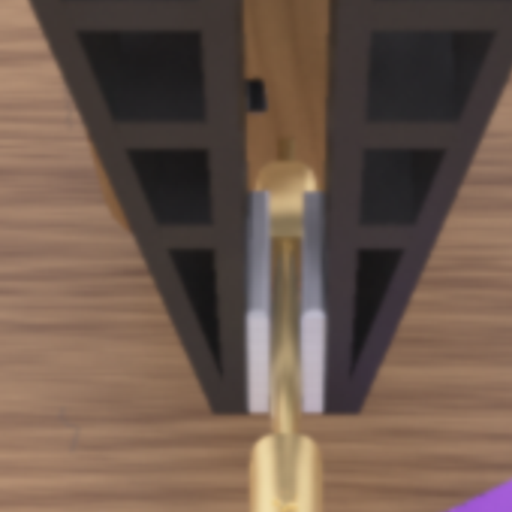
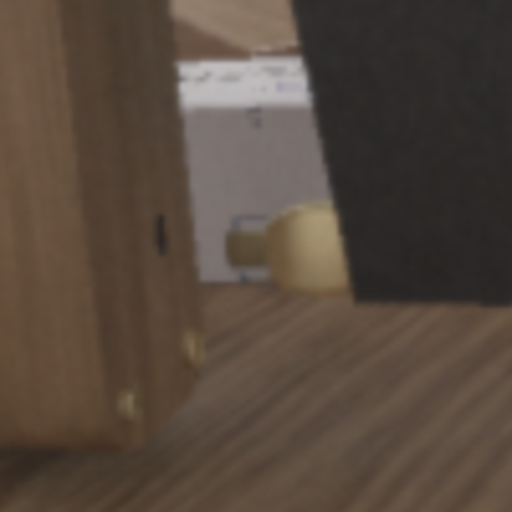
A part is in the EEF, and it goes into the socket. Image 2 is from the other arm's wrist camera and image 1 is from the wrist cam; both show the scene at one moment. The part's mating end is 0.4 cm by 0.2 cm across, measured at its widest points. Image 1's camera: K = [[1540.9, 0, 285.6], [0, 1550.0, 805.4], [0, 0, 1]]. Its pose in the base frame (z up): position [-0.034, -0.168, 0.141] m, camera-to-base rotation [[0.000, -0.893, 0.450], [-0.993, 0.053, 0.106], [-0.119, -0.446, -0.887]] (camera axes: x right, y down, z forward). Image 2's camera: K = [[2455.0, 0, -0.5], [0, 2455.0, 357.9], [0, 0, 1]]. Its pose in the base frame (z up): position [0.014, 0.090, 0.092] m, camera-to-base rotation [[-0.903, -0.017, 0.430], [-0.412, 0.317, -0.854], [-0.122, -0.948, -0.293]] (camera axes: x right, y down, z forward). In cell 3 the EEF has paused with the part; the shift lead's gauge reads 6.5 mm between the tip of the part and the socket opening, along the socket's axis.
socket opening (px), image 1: [255, 96]
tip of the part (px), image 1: [286, 152]
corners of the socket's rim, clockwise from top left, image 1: [241, 79], [263, 77], [268, 111], [247, 114]
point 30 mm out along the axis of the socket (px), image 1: [252, 296]
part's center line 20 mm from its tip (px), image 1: [286, 286]
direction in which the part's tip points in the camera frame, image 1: [0.00, -0.89, 0.45]
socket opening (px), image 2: [160, 235]
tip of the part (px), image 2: [228, 248]
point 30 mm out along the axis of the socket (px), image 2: [428, 234]
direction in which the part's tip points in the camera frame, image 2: [-0.90, -0.02, 0.43]
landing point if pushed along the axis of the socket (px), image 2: [173, 248]
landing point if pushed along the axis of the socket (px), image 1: [286, 111]
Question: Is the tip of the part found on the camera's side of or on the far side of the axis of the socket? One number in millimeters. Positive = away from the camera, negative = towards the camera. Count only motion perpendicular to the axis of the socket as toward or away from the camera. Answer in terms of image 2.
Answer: 3.7
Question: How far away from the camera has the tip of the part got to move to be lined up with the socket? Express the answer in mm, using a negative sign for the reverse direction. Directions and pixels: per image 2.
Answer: -3.7
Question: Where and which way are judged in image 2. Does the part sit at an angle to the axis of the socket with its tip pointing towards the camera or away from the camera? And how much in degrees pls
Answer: 0 degrees
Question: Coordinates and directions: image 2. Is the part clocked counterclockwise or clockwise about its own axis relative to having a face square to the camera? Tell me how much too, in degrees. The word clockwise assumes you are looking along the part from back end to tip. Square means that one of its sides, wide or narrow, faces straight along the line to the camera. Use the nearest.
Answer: Hard to tell from this view: somewhere between 39 degrees clockwise and 26 degrees counterclockwise. A closer look or another angle would help.
